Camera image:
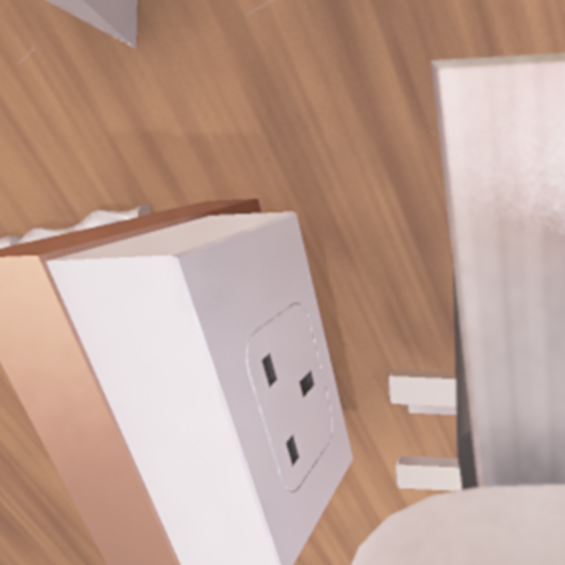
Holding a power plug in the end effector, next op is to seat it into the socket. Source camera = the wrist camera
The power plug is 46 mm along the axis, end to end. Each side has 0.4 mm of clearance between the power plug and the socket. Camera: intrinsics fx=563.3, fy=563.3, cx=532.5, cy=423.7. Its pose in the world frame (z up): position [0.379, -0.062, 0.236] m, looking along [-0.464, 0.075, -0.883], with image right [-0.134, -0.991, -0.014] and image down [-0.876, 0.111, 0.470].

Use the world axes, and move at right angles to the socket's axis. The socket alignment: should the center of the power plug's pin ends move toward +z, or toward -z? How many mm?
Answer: 11.6 mm -z
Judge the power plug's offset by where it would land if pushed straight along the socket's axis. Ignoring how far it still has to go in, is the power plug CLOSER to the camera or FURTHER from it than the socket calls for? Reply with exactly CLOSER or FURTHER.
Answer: CLOSER
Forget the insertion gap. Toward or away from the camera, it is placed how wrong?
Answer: Too much toward the camera
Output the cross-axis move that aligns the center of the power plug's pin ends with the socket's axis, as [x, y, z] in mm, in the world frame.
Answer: [0.2, 0.0, -11.6]
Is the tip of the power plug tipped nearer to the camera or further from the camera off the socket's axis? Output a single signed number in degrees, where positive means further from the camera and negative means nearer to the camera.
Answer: -2
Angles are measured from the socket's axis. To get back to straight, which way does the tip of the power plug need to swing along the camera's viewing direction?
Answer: Away from the camera
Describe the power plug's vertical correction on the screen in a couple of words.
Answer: Move it up
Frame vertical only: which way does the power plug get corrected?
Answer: Toward the top
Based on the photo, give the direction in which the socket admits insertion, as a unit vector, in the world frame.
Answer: [0.09, 1.00, 0.00]
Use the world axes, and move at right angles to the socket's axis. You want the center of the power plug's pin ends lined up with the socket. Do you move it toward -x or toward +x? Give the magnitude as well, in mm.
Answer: 0.2 mm +x
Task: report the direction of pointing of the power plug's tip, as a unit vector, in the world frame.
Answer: [0.18, 0.98, 0.00]
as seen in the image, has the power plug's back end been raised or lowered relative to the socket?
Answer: it's been lowered.
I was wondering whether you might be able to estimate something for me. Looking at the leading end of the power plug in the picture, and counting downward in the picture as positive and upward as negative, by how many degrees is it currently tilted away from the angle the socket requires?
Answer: -5°
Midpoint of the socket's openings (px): (296, 395)
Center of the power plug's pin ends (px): (404, 411)
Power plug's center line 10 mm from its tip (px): (445, 413)
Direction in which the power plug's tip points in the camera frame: [-1.00, -0.05, 0.00]
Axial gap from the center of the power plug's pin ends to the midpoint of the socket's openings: 30.8 mm
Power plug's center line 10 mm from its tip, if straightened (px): (445, 410)
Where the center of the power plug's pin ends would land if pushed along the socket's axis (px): (278, 416)
